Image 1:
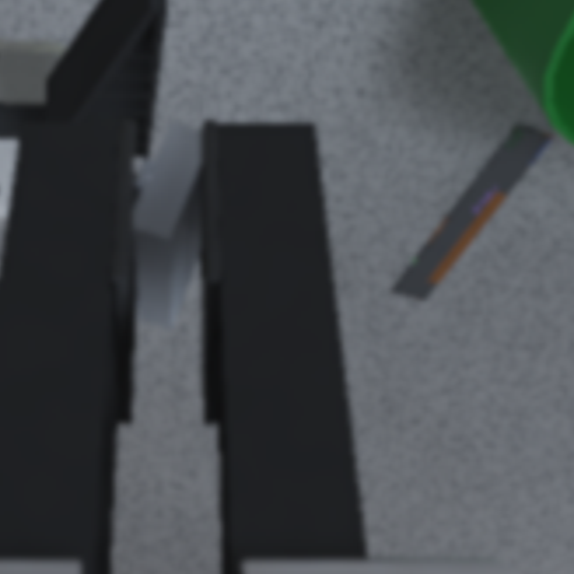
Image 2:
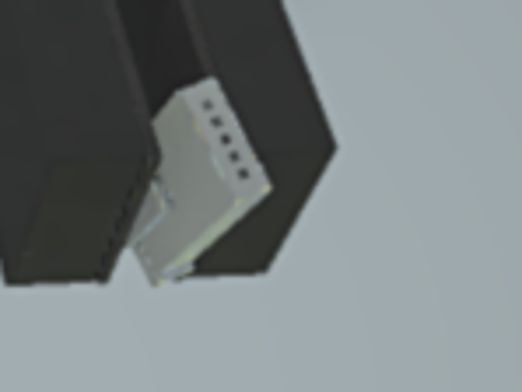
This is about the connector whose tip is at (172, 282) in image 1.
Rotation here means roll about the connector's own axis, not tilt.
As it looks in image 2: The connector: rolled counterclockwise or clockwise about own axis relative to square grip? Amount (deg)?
Counterclockwise, 19°

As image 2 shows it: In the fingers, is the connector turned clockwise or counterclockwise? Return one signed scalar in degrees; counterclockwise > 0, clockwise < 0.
19

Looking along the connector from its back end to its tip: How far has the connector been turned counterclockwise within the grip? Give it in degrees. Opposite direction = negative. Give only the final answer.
-19

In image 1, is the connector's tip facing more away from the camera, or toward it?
Away

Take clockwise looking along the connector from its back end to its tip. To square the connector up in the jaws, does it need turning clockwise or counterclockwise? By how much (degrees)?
Counterclockwise, 19°
